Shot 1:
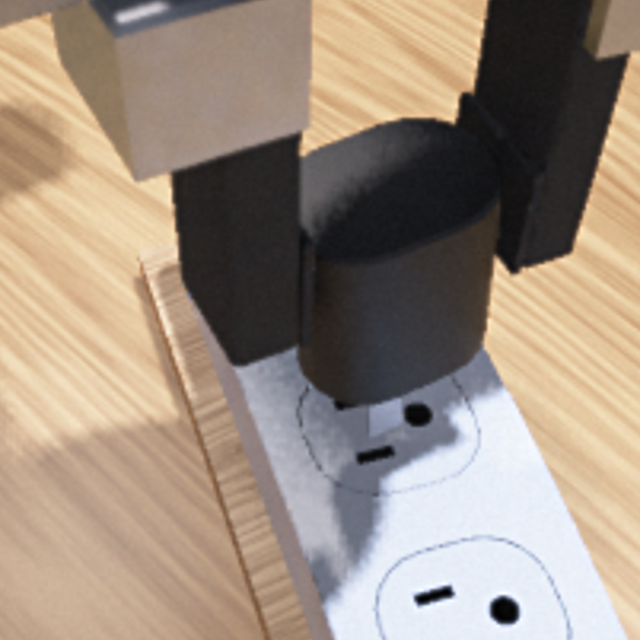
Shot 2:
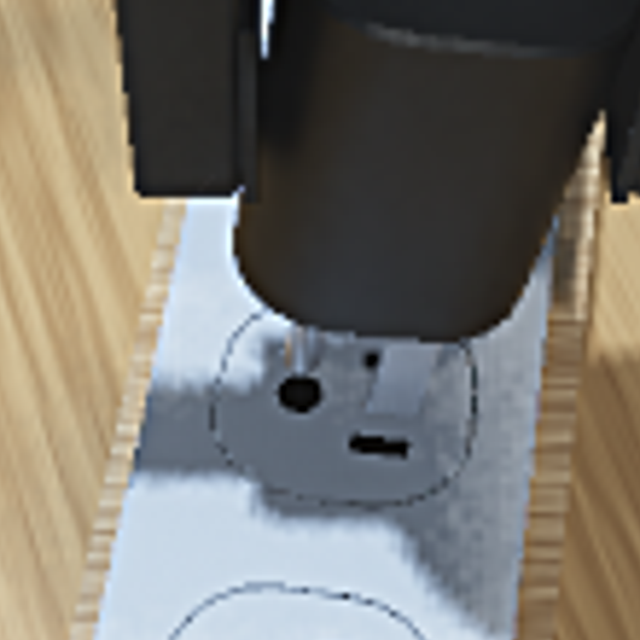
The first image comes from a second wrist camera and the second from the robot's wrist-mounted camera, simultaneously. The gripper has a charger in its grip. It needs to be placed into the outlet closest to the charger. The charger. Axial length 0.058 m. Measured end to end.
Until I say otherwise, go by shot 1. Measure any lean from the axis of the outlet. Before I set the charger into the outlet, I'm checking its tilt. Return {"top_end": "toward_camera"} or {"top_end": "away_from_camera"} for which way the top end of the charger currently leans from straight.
{"top_end": "toward_camera"}
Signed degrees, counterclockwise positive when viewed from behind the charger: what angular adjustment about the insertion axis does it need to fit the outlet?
-7.8
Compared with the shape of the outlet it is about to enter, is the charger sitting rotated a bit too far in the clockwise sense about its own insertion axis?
No
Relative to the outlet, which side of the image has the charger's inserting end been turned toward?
Right
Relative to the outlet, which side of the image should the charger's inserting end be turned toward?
Left
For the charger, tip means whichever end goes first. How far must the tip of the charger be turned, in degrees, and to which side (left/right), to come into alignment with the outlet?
4.5 degrees, left
